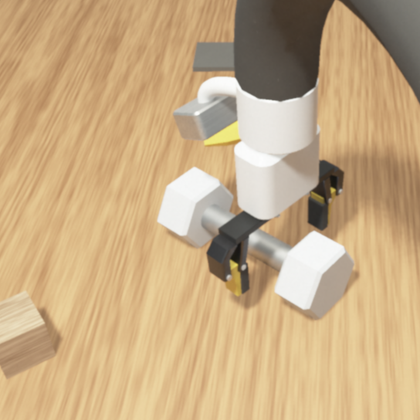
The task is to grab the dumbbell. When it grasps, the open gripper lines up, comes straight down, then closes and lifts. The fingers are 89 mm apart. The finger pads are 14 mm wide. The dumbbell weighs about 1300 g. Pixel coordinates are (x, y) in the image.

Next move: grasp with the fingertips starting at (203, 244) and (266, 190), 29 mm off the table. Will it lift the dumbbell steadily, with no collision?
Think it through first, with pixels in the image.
Way in: clear.
The fingers overlap it by 13 mm from their tips.
Width at the pads: 26 mm
Once gripped, the pads press on it about 10° from head-on.
Weight: about 1300 g
Center of mass: (252, 240), 32 mm horizontally from the middle of where it's gripped
That's more twist than the pads can resist.
Answer: No
